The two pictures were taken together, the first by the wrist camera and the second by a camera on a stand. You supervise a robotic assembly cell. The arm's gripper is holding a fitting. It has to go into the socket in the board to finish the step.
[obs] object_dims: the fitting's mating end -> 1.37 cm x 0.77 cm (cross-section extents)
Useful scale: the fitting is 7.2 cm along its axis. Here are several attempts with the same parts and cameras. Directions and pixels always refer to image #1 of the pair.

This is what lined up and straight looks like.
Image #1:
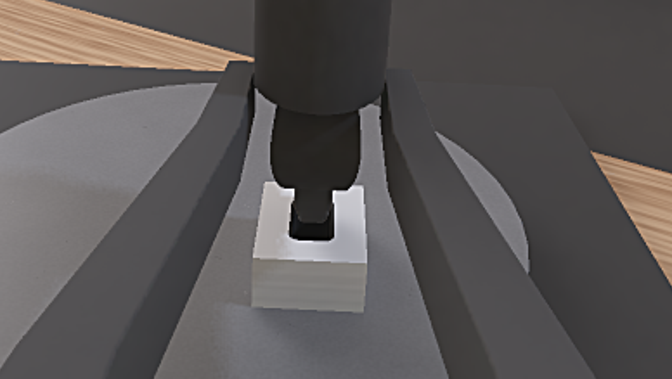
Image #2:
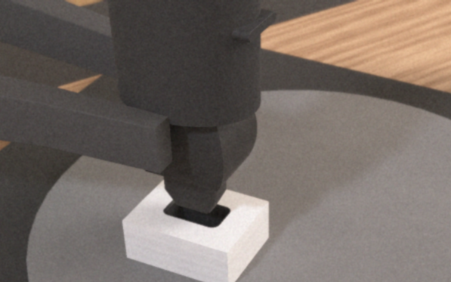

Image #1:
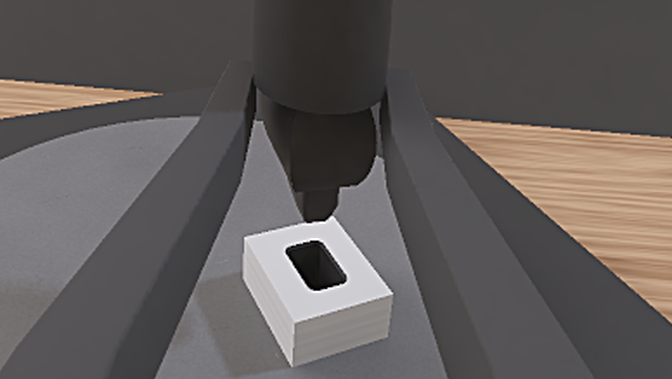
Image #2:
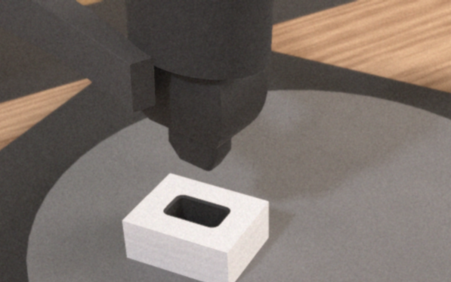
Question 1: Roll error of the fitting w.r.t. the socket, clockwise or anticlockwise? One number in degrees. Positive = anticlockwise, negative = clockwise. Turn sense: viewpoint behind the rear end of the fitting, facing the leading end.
-9

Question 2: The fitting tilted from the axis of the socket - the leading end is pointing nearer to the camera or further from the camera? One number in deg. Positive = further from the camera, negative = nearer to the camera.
-3

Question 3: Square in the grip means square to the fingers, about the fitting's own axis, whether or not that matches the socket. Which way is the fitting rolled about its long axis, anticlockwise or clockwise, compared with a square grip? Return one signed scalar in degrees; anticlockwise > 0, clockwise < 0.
17

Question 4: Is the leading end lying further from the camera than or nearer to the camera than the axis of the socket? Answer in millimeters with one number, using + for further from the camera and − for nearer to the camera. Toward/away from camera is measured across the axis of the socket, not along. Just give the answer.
0

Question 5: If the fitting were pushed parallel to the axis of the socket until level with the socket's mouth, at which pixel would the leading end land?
[307, 264]

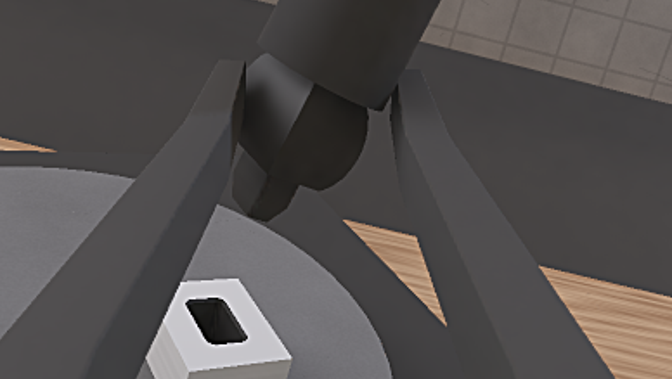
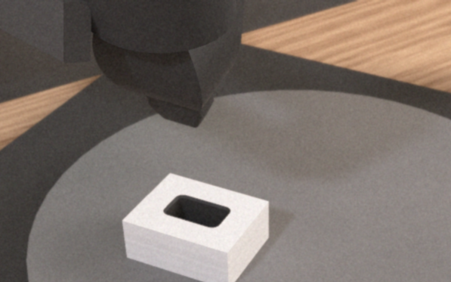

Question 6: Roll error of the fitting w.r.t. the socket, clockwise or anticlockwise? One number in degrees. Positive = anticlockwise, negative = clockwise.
-1

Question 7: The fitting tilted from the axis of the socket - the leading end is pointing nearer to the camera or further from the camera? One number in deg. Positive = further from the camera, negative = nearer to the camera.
-9

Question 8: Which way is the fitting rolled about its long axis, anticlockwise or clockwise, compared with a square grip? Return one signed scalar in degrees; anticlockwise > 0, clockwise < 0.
31

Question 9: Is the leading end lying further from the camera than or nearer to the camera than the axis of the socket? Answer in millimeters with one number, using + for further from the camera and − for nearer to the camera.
-1

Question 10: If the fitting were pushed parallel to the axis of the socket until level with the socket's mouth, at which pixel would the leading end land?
[219, 324]

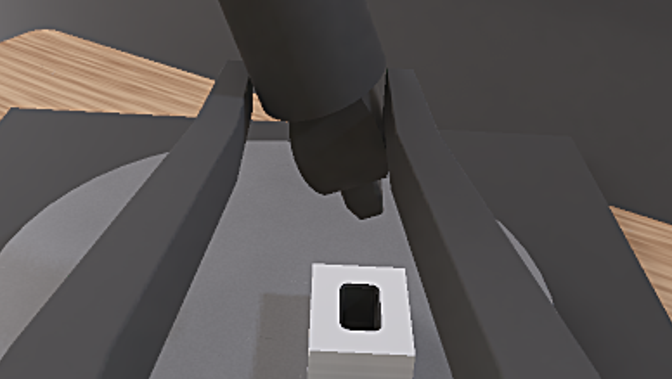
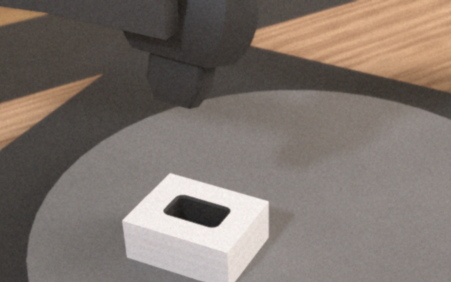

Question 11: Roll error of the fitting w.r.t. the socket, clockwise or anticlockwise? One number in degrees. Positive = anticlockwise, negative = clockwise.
0

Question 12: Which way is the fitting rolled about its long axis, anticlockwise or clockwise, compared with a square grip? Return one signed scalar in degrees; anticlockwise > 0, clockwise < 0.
0

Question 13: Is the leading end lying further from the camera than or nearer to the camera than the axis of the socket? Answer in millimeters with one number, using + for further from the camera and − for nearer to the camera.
-4

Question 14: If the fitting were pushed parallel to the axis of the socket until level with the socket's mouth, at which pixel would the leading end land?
[361, 317]
